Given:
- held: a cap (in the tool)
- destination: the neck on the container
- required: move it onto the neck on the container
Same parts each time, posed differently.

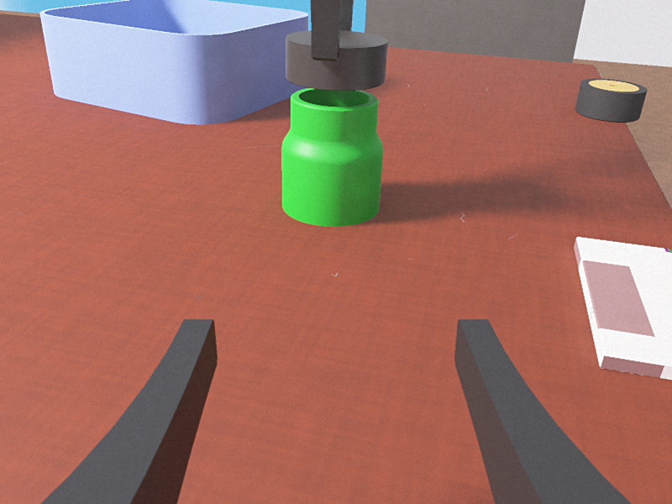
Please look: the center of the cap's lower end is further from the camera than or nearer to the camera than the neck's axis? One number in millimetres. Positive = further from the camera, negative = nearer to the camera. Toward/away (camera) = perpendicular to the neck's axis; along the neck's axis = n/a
0.0

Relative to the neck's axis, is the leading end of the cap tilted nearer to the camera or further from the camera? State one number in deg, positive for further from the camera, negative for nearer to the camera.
0

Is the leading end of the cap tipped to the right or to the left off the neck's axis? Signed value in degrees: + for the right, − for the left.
0

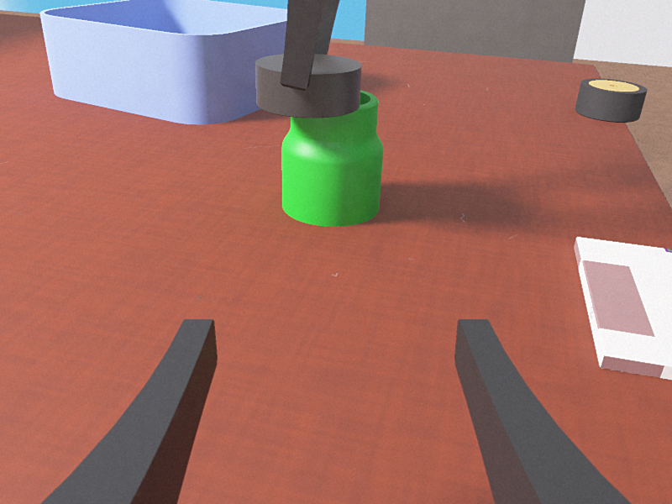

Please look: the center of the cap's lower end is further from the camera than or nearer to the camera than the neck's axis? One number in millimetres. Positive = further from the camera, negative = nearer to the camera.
-15.1

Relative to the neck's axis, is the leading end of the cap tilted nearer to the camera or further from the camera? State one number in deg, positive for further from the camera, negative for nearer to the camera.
-1

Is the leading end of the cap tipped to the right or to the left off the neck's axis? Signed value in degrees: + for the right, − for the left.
0

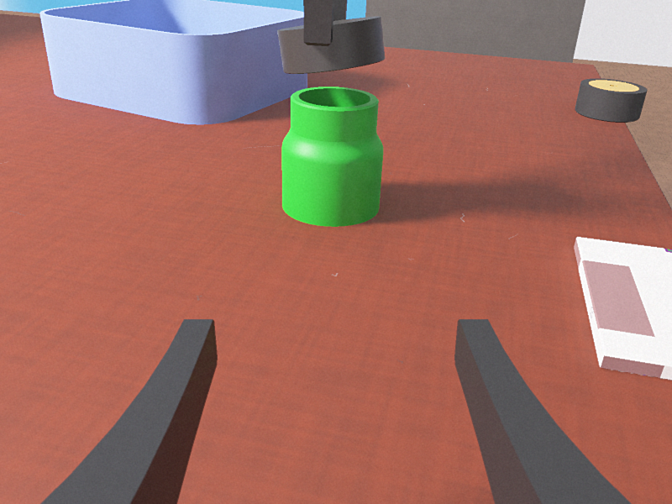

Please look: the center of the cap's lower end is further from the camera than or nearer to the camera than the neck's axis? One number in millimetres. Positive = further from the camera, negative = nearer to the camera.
-5.1

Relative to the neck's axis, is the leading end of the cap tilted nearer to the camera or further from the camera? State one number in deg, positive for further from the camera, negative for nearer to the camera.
-6

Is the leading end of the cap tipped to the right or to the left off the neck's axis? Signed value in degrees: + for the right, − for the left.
9

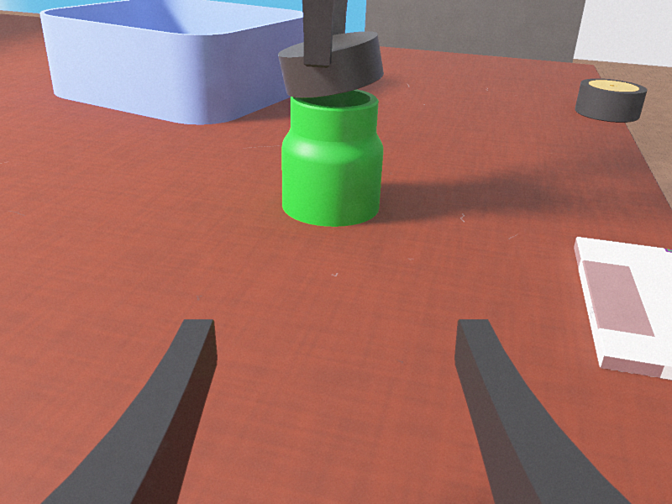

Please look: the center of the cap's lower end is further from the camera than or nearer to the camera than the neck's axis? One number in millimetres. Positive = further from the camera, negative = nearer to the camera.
-0.1

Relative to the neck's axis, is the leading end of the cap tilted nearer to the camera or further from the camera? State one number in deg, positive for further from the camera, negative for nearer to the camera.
-1

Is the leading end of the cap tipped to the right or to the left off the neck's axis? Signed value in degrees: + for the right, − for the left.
13

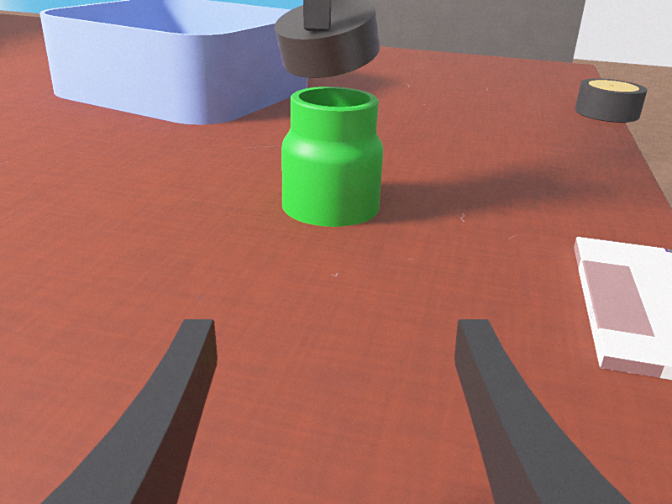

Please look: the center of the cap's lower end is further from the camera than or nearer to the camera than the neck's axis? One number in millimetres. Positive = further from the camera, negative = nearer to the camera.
6.9

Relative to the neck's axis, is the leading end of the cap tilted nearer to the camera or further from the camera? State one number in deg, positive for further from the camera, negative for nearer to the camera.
13

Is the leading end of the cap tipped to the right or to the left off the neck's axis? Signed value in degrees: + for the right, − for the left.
12

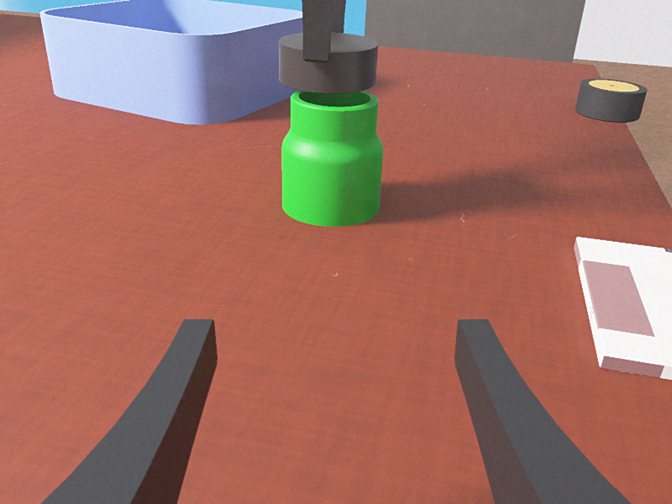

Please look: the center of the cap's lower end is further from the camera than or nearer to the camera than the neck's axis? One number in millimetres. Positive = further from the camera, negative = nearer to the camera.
6.6

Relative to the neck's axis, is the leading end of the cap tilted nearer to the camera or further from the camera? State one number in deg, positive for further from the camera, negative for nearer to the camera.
1

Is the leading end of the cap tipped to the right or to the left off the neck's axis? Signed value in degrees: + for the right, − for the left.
0

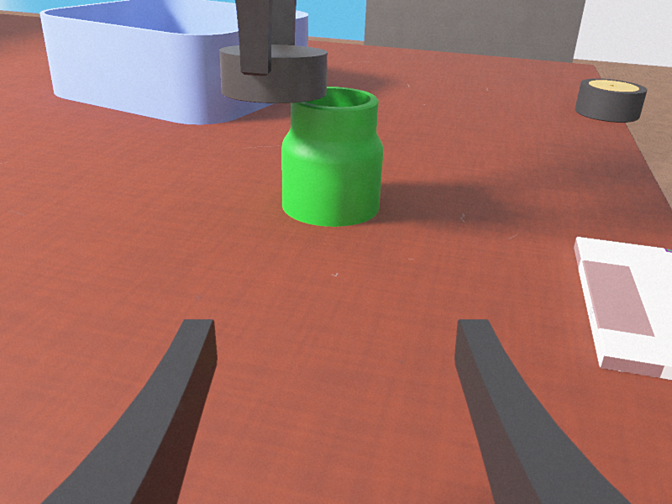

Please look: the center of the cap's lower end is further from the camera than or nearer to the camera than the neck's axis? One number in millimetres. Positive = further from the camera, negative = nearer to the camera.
-16.0

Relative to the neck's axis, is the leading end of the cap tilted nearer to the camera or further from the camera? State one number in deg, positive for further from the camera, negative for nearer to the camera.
-4

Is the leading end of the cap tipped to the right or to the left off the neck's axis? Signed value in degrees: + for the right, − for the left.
0

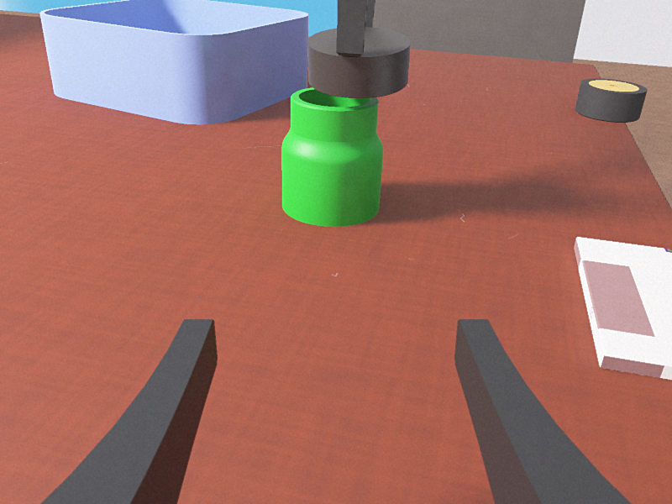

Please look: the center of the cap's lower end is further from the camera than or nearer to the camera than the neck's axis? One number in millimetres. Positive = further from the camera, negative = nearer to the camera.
-0.9

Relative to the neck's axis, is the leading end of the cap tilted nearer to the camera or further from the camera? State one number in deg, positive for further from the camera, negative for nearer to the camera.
7

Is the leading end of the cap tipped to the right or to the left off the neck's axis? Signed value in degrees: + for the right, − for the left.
2
